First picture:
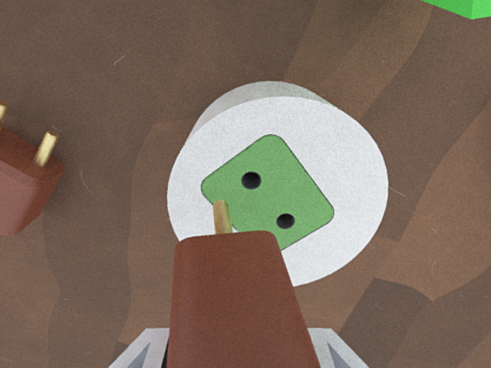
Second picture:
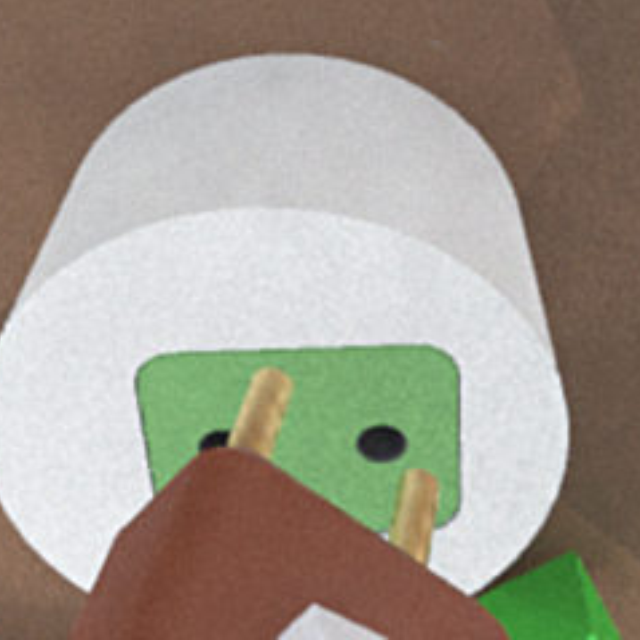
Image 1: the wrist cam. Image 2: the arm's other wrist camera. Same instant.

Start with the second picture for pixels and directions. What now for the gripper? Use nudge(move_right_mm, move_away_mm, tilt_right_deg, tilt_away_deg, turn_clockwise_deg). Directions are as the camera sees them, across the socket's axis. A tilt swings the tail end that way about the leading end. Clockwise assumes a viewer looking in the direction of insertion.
nudge(-5.0, 14.4, 11, -2, -38)
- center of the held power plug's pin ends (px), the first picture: [221, 230]
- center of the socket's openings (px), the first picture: [268, 201]
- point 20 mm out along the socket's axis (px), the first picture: [276, 241]
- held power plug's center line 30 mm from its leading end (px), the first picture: [233, 334]
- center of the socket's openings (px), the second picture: [302, 446]
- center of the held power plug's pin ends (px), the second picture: [347, 430]
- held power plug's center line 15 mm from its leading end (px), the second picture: [313, 566]
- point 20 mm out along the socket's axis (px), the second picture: [291, 610]
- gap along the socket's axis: 10.6 mm
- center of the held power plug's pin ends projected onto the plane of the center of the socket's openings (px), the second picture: [349, 355]
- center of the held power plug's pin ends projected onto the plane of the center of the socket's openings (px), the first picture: [223, 211]
